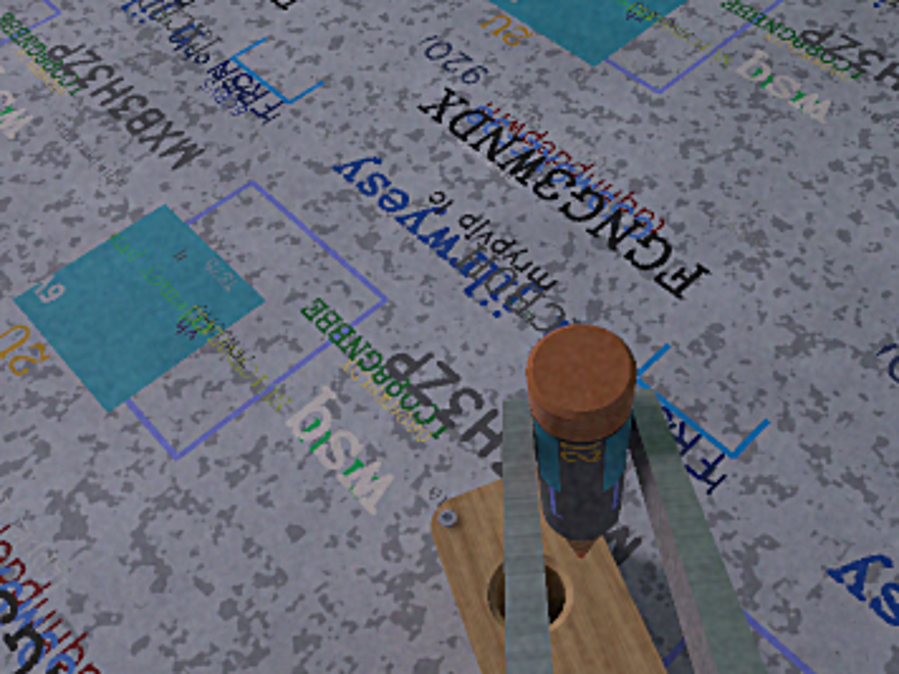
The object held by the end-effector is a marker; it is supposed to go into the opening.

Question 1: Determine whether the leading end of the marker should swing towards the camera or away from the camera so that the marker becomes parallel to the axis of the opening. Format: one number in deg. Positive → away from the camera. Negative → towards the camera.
-2
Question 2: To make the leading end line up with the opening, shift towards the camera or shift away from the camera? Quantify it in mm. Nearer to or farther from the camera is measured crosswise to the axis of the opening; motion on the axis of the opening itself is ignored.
6.5 mm towards
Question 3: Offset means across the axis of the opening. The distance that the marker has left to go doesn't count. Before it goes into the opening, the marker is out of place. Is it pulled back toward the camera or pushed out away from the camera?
Pushed out
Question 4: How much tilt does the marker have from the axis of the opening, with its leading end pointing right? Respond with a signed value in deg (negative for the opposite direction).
1
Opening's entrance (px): x=530, y=593
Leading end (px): x=581, y=555
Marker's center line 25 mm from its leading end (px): x=581, y=521
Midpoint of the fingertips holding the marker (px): x=578, y=417
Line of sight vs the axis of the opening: 16 degrees
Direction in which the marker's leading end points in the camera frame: [0.04, 0.47, 0.88]
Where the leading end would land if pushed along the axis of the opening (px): x=580, y=566
